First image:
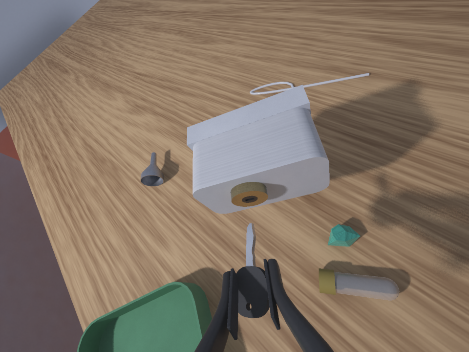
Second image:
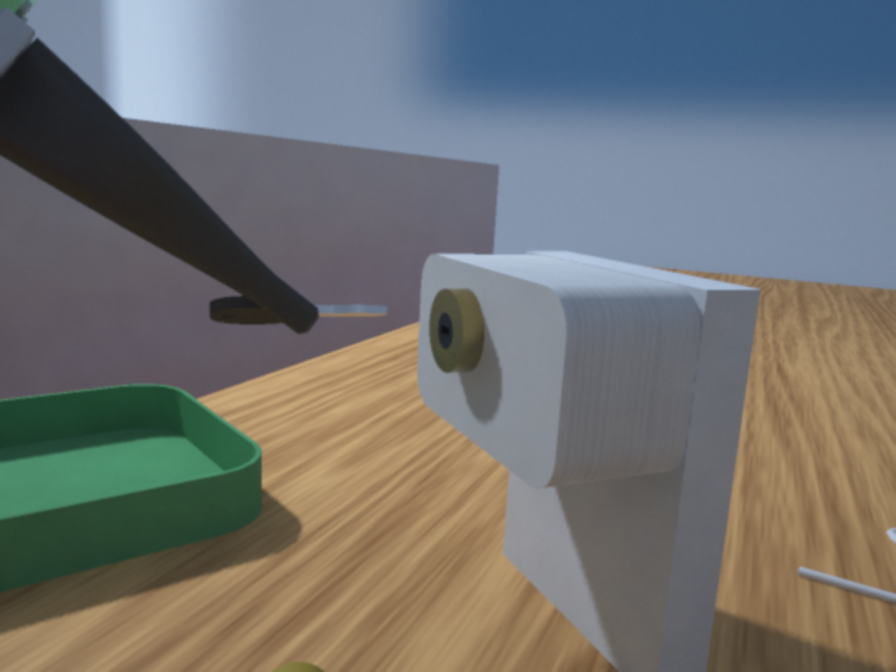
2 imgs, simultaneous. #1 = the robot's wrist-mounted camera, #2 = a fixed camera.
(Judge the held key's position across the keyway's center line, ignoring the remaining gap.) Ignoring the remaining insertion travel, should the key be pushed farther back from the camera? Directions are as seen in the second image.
Yes.

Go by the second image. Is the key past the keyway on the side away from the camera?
No

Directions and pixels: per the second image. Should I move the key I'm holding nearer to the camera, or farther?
I should move it farther.

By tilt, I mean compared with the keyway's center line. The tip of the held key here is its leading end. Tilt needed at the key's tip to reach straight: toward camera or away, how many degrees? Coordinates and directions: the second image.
Away, 9°

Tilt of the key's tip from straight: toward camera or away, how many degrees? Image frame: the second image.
Toward, 9°

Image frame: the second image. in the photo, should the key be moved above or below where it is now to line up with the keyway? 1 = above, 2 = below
2
